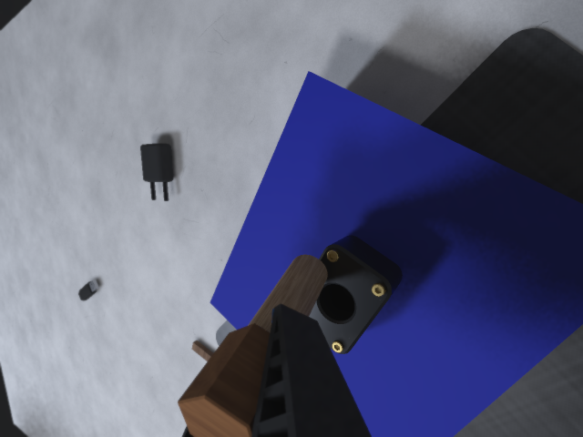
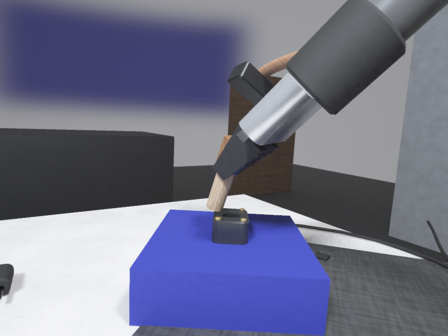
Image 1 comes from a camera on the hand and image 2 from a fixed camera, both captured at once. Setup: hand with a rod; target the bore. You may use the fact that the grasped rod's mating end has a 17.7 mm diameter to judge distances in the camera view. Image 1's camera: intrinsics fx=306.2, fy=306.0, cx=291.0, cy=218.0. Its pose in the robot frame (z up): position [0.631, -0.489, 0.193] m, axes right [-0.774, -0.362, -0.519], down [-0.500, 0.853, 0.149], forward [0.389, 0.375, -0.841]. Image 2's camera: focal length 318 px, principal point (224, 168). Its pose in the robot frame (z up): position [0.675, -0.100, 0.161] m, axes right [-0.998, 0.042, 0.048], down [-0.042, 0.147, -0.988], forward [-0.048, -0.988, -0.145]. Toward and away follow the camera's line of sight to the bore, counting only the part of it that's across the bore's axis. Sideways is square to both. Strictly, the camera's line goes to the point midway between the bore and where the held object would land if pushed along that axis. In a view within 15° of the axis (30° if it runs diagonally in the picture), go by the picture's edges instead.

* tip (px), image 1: (309, 271)
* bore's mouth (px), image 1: (335, 303)
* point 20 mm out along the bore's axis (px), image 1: (316, 322)
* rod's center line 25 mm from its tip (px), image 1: (288, 306)
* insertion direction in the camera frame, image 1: [0.52, -0.15, 0.84]
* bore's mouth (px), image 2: (231, 214)
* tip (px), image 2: (214, 207)
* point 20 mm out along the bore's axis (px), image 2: (232, 195)
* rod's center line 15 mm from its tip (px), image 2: (218, 194)
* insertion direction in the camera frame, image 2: [-0.05, 0.99, 0.15]
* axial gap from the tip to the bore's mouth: 5 mm
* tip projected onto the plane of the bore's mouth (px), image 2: (214, 211)
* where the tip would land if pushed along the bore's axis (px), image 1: (313, 268)

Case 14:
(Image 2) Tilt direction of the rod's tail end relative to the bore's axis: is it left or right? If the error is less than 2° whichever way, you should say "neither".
right

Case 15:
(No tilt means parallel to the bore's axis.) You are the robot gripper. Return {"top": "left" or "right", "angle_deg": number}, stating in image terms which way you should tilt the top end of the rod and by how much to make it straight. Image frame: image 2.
{"top": "left", "angle_deg": 15}

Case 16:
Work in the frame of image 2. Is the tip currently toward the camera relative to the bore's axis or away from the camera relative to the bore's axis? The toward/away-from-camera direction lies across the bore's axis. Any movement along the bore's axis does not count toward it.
away

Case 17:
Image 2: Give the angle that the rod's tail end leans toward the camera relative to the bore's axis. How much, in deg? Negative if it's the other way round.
+9

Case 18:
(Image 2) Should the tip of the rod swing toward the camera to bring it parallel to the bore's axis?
yes
